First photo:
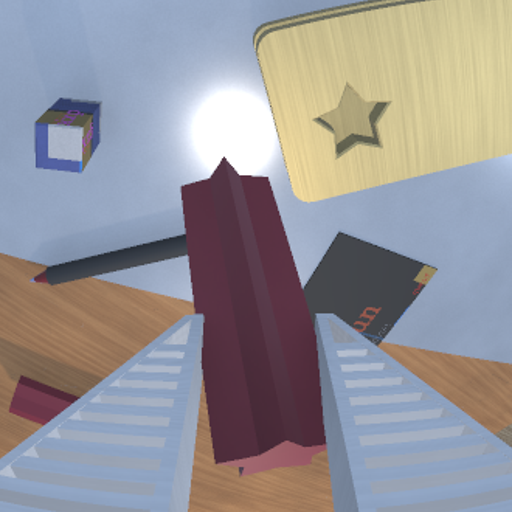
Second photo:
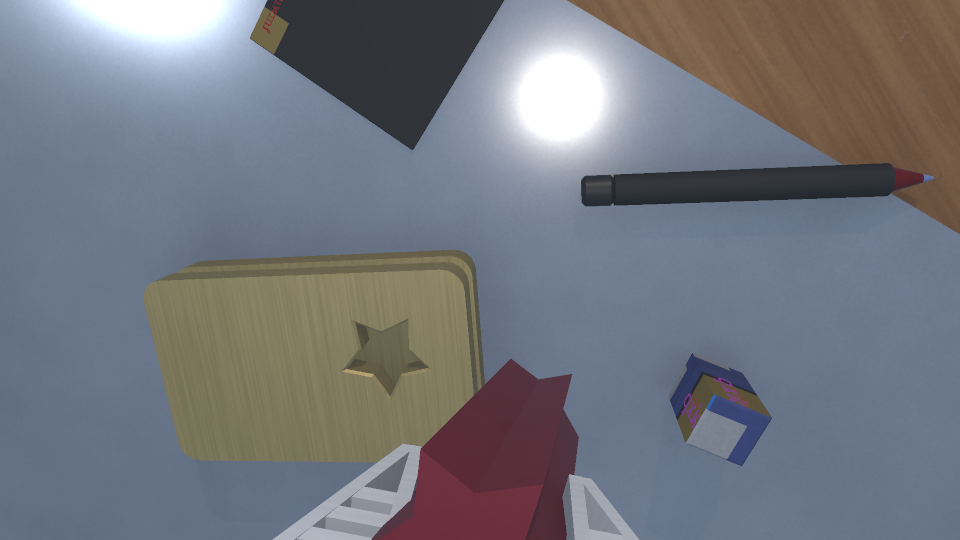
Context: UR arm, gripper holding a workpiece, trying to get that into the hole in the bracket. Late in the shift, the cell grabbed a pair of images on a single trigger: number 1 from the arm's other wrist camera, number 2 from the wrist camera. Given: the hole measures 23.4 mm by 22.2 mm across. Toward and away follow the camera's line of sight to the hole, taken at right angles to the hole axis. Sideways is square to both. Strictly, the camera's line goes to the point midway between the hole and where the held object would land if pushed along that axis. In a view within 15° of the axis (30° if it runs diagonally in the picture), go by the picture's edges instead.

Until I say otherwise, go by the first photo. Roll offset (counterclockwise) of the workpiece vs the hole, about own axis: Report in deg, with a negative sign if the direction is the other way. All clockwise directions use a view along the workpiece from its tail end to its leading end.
-14
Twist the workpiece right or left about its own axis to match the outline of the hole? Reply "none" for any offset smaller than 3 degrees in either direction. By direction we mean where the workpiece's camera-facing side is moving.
left
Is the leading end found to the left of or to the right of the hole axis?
left
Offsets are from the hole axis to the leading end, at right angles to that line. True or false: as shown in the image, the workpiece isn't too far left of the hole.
False
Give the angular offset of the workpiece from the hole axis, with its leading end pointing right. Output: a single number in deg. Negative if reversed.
-1
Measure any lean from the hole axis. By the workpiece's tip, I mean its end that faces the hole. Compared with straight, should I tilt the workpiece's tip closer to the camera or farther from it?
Farther from the camera.
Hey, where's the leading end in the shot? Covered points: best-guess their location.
(224, 191)
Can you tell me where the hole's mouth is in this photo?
(354, 122)
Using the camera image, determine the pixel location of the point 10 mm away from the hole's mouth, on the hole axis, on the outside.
(363, 134)
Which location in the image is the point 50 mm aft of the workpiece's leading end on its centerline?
(261, 368)
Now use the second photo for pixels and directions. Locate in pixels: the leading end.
(532, 407)
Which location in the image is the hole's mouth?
(384, 356)
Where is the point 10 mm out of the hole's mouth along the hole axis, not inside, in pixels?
(373, 372)
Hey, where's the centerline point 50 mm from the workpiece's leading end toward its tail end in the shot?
(492, 489)
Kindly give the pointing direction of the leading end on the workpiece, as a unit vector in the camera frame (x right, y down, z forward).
[0.20, -0.01, 0.98]
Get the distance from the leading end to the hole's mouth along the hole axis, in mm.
26.5 mm
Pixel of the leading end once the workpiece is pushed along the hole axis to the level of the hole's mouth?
(536, 358)
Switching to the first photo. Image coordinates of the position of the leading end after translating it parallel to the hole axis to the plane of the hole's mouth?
(223, 151)
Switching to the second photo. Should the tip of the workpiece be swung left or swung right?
It should be swung left.
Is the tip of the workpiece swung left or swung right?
It's swung right.
